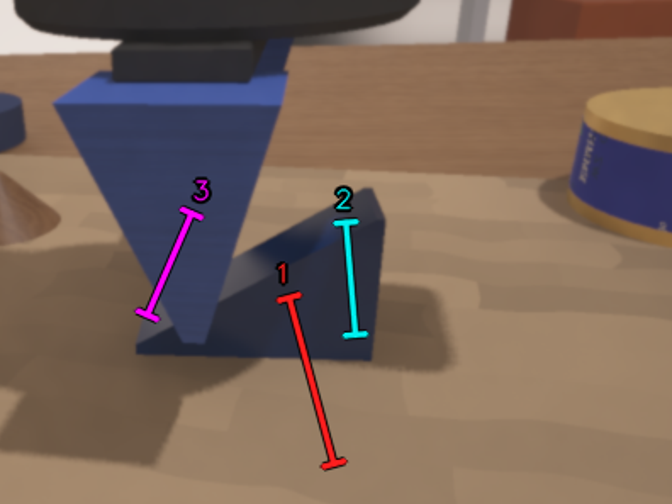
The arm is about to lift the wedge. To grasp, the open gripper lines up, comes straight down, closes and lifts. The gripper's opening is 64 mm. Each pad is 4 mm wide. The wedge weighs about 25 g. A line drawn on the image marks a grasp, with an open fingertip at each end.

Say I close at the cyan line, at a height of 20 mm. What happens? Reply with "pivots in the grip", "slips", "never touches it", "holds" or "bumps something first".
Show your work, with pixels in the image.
Open fingertips: (355, 334) and (346, 222)
Way in: clear.
The fingers overlap it by 17 mm from their tips.
Width at the pads: 22 mm
Once gripped, the pads press on it head-on.
Weight: about 25 g
Center of mass: (285, 292), 16 mm horizontally from the middle of where it's gripped
The pads can hold that.
Answer: holds
